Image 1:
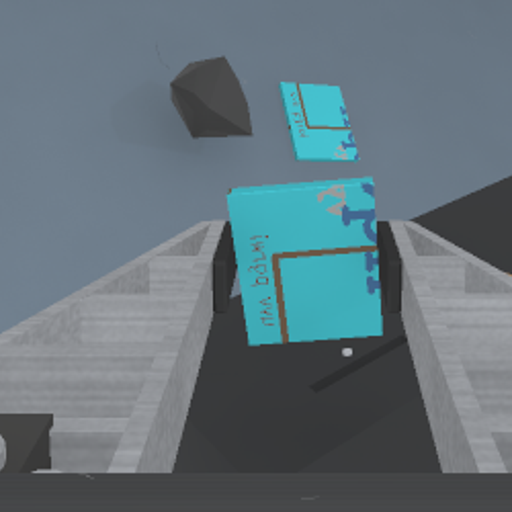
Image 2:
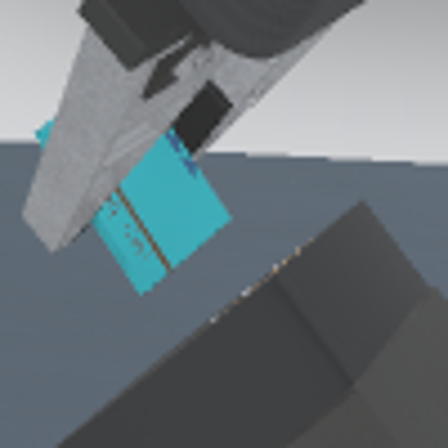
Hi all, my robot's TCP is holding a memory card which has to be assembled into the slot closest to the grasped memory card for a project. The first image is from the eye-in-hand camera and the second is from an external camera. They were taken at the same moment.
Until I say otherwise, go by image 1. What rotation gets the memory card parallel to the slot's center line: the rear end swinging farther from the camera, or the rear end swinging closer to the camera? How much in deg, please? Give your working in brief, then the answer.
Leading end at (315, 336)
30 mm back along its center line: (300, 195)
If it were straight, that would be at (308, 183)
The difference has a component of 10.4 px closer to the camera
At about 2.45 px/mm, that's 10.4 / 2.45 = 4.2 mm
Its rear end leans asin(4.2 / 30) = 8° that way, so its leading end points farther from the camera
So: farther, 8 degrees
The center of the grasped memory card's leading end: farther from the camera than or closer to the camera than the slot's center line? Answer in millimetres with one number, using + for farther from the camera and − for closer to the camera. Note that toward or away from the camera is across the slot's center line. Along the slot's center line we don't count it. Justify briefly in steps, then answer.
Image 1: leading end at (315, 336), slot at (361, 362)
Image 2: leading end at (186, 256), slot at (233, 306)
Let g be the gap along the axis, d the offset away from image 1's camera, and s the offset to the right in image 1
s ≈ -8.3 mm
In image 1 it looks 4.4 mm out along the axis: 0.81 g + 0.59 d + 0.02 s = 4.4
In image 2 it looks 11.2 mm out along the axis: 1.0 g + 0.01 d + 0.01 s = 11.2
Solving: g = 11.4 mm, d = -7.9 mm
So: -7.9
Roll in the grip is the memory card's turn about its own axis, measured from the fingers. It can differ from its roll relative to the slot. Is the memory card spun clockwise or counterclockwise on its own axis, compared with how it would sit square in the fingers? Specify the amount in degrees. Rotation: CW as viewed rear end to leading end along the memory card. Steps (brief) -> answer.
Across its leading end, its midline runs from (249, 342) to (382, 331)
Square in the fingers, that would run from (249, 341) to (382, 332)
So it's rolled about 1° counterclockwise
So: counterclockwise, 1 degree
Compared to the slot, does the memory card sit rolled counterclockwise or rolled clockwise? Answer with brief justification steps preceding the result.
Across its leading end, its midline runs from (249, 342) to (382, 331)
Matched to the slot, that would run from (262, 371) to (364, 305)
So it's rolled about 38° clockwise
So: clockwise
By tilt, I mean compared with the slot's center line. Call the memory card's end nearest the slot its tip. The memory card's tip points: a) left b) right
b
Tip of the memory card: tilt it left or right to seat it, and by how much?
Left by 2°
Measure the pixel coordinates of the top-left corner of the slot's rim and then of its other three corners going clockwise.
(308, 386), (401, 334), (409, 340), (316, 393)
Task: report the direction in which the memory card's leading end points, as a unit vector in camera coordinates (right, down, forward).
[0.09, 0.91, 0.41]
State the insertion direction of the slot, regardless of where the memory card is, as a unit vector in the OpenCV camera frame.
[0.04, 0.96, 0.27]
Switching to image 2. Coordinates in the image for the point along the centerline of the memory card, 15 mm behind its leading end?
(137, 181)
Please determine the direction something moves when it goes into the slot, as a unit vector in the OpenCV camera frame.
[0.61, 0.78, -0.12]
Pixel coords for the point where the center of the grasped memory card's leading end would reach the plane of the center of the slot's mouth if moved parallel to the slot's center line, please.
(227, 311)
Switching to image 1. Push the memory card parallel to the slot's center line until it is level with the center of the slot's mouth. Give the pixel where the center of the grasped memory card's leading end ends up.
(318, 390)
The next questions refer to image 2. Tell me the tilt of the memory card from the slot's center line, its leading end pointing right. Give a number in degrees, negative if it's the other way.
-3
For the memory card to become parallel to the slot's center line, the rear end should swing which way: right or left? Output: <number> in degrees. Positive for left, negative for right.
3
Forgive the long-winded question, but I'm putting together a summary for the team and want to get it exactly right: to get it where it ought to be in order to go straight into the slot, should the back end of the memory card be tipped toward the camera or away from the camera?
Away
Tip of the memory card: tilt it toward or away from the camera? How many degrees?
Toward, 8°
